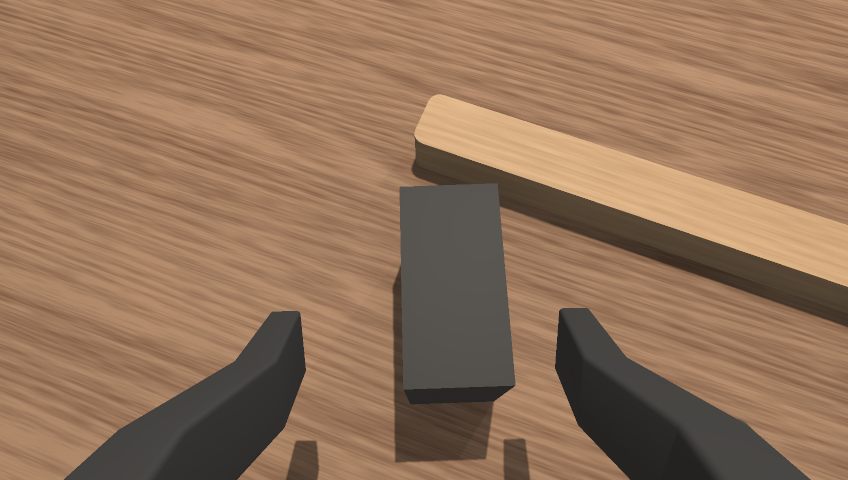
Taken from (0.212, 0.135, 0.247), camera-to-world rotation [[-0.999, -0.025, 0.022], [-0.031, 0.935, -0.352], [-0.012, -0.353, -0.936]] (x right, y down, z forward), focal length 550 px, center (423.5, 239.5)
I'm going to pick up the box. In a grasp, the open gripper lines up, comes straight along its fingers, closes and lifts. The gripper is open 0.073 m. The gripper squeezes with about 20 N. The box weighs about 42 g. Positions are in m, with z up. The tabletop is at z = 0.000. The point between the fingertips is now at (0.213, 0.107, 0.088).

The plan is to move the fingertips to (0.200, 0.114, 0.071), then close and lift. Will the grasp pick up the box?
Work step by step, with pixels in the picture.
Open fingertips: (354, 378) and (588, 376)
Their height above the table: 0.071 m
Way in: clear.
Between the pads: nothing. They close 0.002 m short of it.
Answer: No.

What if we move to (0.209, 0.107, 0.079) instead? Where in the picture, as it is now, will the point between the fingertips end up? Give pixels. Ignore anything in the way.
(443, 347)

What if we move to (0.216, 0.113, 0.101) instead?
(418, 356)
